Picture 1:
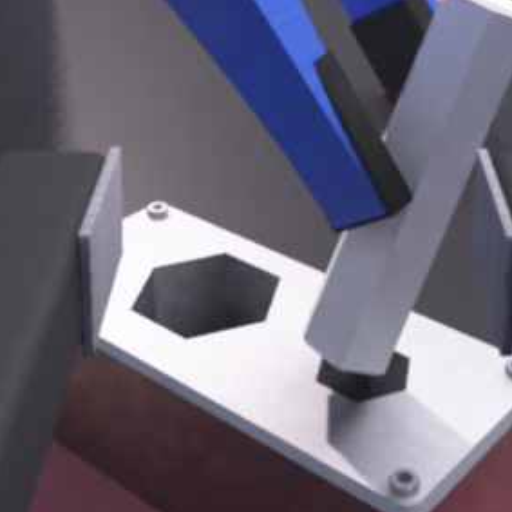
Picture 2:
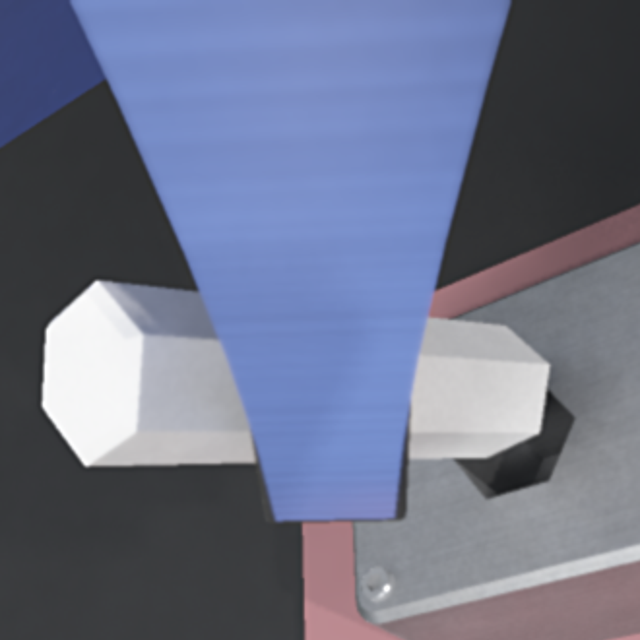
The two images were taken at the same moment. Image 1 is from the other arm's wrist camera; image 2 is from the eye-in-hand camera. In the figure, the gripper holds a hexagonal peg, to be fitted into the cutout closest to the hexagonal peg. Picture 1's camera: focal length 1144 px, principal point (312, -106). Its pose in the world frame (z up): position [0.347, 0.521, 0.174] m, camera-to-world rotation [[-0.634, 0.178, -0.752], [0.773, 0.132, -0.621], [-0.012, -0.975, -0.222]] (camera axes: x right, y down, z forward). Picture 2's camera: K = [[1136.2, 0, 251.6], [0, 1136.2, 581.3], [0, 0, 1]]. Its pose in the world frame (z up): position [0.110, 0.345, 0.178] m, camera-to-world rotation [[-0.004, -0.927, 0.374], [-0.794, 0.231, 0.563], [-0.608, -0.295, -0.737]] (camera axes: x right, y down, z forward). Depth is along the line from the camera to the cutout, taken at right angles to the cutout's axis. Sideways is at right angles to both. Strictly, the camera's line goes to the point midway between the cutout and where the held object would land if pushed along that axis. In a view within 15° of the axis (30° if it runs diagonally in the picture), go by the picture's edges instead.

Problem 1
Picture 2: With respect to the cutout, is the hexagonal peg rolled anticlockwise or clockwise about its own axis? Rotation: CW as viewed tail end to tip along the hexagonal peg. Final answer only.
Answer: Anticlockwise
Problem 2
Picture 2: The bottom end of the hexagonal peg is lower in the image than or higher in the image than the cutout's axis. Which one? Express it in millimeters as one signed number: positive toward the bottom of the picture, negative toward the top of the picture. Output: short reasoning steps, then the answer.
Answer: Tip at (501, 392), cutout at (512, 438)
Gap along the axis ≈ 5.9 mm
Pushed straight in, it lands at (518, 409)
Its miss has a component of 26.5 px toward the top of the picture
Scale that way ≈ 6.96 px/mm
Offset = 26.5 / 6.96 = 3.8 mm
Final answer: -3.8
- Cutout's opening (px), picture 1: (363, 369)
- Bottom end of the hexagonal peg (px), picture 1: (342, 350)
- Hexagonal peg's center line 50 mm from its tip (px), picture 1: (444, 109)
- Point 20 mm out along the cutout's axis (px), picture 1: (363, 275)
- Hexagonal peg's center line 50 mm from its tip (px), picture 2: (245, 381)
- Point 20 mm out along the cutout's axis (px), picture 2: (446, 381)
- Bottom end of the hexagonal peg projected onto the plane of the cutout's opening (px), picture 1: (342, 377)
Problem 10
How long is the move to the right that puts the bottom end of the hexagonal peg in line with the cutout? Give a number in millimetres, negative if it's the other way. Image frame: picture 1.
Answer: 3.9
